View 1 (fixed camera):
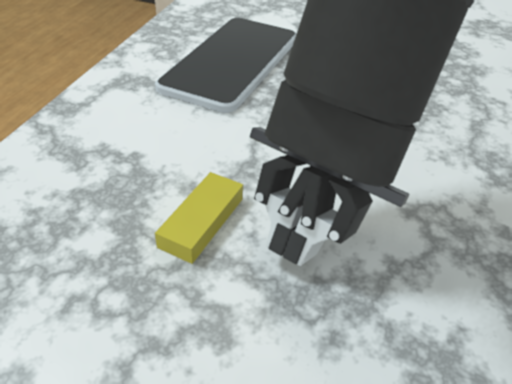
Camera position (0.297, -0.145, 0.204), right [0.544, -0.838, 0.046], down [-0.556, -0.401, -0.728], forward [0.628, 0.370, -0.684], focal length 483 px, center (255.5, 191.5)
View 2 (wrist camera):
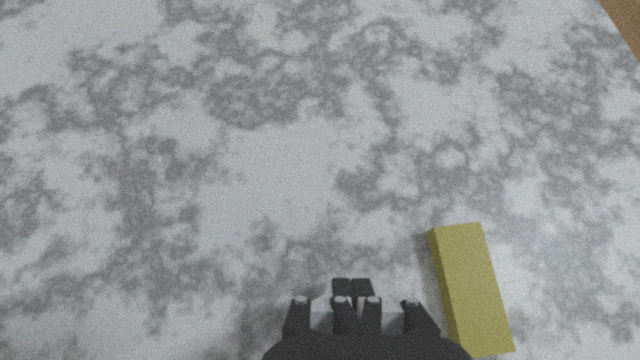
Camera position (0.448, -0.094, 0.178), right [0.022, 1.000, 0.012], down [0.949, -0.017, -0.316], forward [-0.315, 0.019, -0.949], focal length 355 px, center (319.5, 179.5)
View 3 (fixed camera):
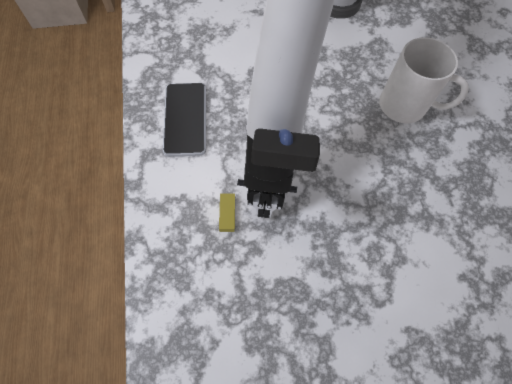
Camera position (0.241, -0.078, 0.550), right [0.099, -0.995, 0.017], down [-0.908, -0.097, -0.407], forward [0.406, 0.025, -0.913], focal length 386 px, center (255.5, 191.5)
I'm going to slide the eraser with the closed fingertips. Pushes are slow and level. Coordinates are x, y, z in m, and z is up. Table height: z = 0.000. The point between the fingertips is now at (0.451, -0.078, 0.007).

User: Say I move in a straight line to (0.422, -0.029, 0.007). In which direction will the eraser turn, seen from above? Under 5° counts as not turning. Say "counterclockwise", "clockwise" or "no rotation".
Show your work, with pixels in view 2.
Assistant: The push goes from (350, 303) to (449, 238).
In view 2, it goes mostly right.
The center of mass is at (467, 286).
The push's line passes above the center of mass.
Pushing right, above the center of mass, turns it clockwise.
Answer: clockwise
